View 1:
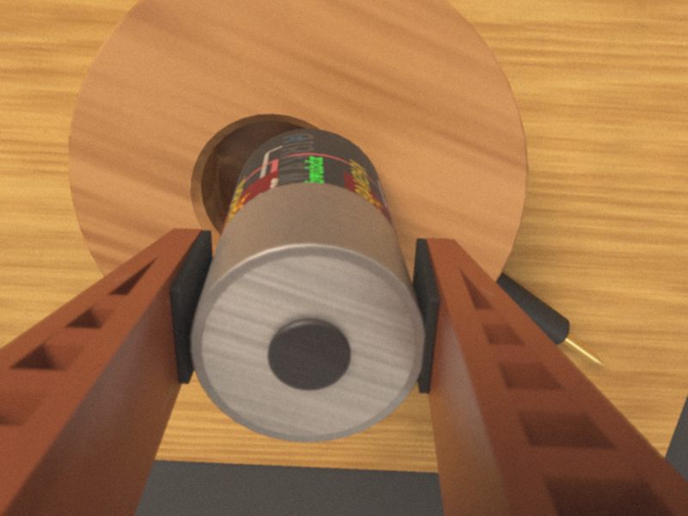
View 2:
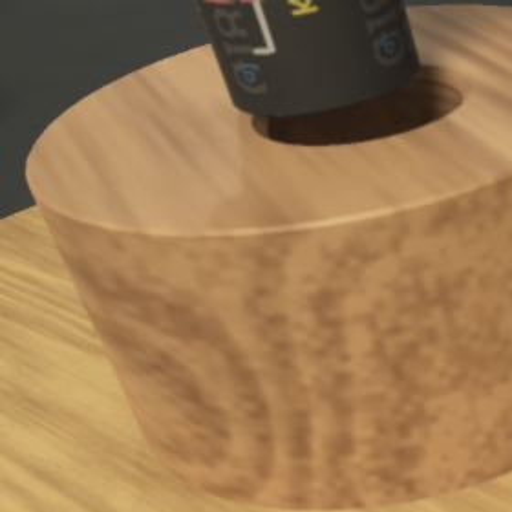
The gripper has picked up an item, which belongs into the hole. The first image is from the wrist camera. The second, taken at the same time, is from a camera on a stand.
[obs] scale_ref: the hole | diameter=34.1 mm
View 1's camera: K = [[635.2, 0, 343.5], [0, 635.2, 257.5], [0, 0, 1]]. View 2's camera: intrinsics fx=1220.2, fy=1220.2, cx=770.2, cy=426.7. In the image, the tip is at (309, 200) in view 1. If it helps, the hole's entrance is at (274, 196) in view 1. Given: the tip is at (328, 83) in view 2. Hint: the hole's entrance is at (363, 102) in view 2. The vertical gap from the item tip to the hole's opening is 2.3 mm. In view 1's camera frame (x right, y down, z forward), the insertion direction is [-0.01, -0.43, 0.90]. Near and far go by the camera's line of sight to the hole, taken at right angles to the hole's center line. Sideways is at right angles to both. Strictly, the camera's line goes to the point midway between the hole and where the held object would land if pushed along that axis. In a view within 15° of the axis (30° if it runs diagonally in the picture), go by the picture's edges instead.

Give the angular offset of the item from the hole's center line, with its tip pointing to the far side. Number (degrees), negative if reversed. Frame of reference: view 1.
+0.6
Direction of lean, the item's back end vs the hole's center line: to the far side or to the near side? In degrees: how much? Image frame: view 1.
0.6 degrees to the near side
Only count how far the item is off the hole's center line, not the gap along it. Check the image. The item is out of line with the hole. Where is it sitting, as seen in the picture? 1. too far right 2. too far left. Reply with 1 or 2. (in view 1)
1
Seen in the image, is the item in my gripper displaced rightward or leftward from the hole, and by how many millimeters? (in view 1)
Rightward, 8.0 mm
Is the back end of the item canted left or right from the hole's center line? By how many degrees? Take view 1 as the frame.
2.4 degrees right
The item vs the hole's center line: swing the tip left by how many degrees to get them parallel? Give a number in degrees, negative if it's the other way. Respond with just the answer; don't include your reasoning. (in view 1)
-2.4
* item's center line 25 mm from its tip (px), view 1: (309, 246)
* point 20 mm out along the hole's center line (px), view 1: (264, 231)
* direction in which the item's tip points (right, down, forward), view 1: [-0.05, -0.43, 0.90]
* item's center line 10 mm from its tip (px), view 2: (310, 27)
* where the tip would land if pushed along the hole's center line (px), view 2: (331, 95)
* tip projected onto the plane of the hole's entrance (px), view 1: (309, 196)
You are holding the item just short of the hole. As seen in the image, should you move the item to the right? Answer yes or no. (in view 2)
Yes
